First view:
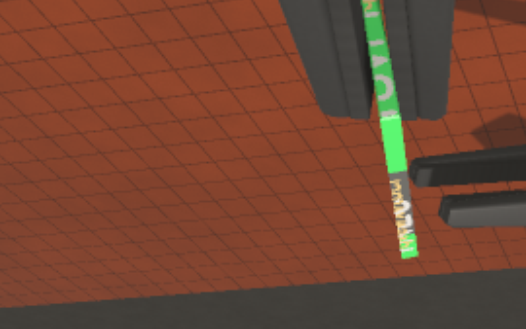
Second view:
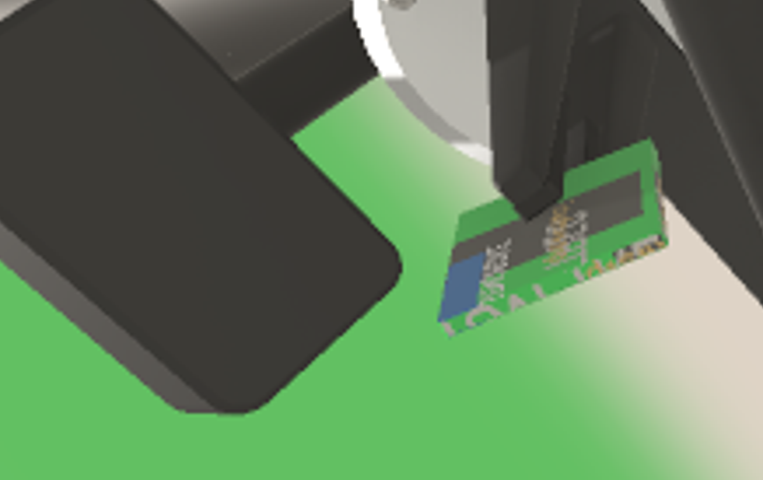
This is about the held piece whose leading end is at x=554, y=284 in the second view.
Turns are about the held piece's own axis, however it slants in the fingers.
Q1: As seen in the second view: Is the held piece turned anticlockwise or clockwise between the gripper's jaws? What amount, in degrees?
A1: clockwise, 13.6 degrees
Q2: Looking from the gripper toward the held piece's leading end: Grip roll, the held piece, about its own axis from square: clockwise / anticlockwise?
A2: anticlockwise
